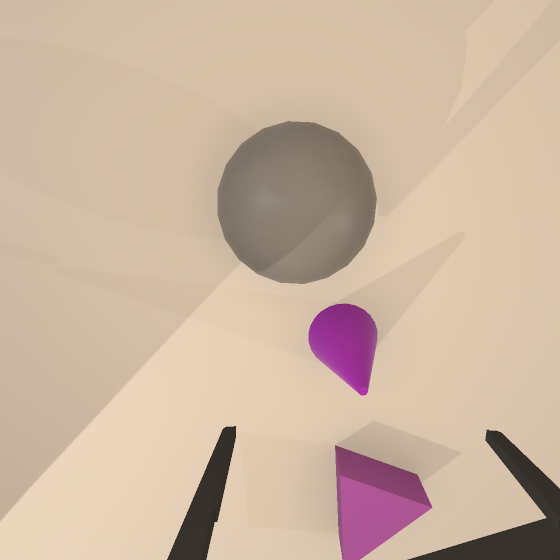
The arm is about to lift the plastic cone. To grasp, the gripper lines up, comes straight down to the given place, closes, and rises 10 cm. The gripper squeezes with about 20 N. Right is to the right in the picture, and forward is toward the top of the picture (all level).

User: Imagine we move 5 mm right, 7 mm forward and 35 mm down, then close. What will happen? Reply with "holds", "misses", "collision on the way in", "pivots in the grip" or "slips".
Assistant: holds

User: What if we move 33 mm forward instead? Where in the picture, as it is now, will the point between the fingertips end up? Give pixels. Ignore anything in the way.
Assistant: (364, 354)

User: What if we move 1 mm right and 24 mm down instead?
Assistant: (351, 399)
